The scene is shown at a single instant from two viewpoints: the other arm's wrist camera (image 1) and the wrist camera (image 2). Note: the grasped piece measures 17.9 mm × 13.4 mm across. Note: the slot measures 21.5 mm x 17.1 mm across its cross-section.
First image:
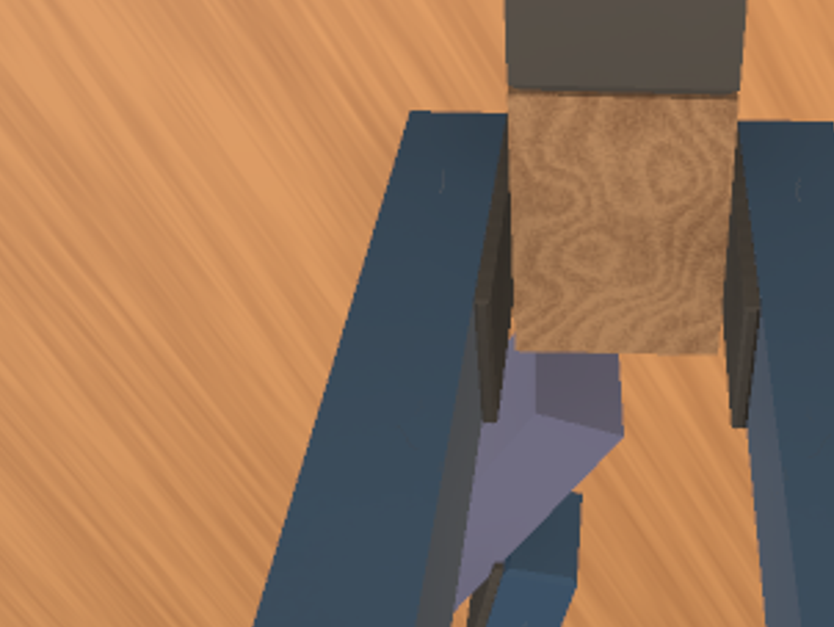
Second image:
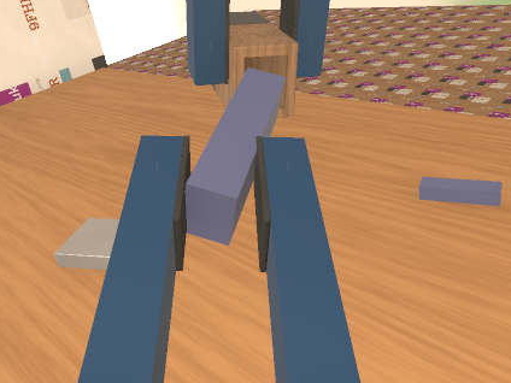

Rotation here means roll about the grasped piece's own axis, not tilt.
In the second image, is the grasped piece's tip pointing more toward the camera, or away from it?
Away
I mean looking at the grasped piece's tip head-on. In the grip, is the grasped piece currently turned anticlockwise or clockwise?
Anticlockwise
